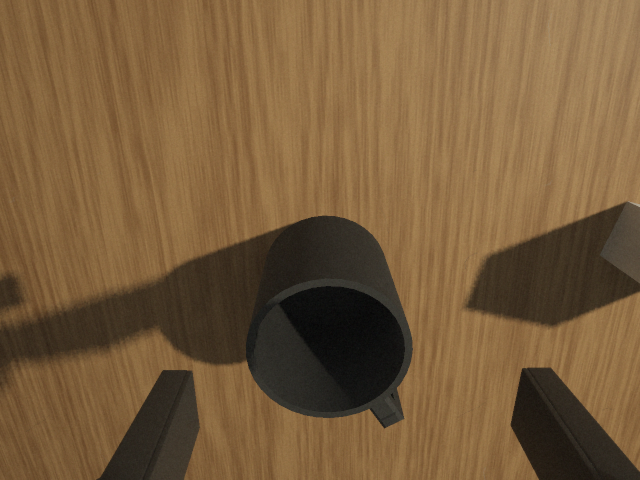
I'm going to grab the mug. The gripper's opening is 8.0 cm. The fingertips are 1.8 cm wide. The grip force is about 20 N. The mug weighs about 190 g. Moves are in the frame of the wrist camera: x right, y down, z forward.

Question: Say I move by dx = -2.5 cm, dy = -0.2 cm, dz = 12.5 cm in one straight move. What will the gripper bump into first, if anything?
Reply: The mug

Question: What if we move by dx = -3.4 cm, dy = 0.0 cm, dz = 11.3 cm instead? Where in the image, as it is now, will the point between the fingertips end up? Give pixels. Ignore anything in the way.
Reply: (269, 319)

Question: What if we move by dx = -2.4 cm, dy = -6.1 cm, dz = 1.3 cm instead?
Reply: (265, 165)

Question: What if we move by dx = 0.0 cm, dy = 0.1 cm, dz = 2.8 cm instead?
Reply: (349, 370)

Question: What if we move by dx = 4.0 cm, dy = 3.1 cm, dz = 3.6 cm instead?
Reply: (468, 453)

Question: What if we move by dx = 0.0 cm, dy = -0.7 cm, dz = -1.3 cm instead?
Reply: (361, 388)

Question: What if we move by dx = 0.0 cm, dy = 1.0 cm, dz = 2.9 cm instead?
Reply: (349, 399)

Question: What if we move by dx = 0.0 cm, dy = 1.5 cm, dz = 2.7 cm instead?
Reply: (348, 415)

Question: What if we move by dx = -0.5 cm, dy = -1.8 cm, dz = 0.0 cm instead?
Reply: (337, 325)
